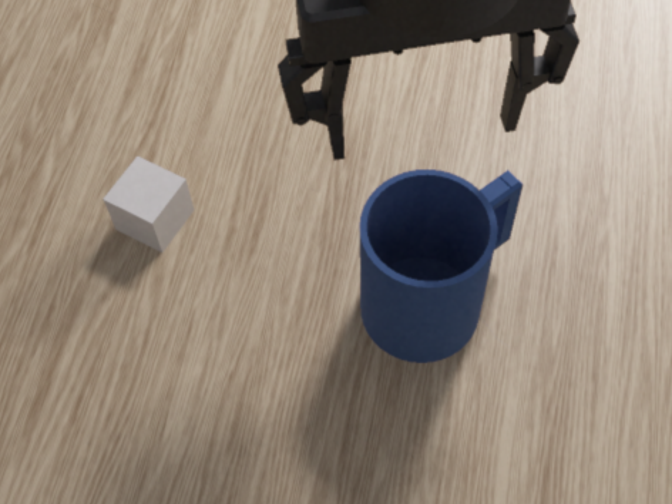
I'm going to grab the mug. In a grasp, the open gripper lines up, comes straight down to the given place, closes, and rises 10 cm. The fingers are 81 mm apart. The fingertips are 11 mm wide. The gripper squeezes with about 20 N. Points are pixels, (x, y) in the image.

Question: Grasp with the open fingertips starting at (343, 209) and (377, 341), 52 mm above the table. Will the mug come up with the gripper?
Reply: No
